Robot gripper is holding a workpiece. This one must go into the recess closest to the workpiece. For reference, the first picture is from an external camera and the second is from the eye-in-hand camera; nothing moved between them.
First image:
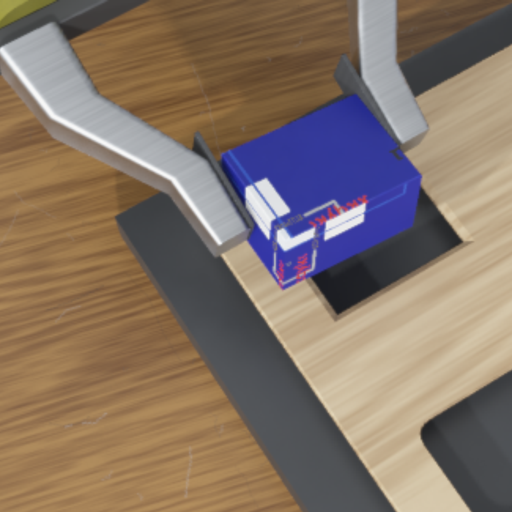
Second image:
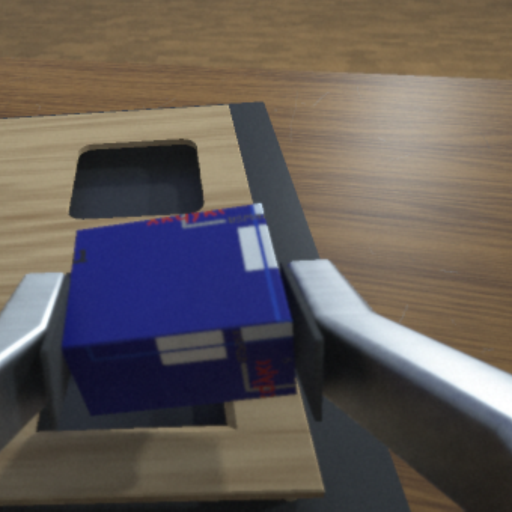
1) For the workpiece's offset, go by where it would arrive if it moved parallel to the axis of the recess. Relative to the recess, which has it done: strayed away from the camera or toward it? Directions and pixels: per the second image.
toward
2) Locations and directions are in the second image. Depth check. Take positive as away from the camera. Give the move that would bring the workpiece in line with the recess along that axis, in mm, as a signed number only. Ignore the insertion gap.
+6.3
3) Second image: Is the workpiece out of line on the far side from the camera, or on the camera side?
On the camera side, 6.3 mm.
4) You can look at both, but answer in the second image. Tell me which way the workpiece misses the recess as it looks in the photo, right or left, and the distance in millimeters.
Right, 13.7 millimeters
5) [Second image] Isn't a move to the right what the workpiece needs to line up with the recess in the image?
No
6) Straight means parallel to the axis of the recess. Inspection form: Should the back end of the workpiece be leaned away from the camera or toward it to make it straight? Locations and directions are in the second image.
The back end should be leaned 2° away from the camera.
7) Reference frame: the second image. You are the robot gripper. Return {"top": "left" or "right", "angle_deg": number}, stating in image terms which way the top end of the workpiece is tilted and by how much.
{"top": "left", "angle_deg": 7}
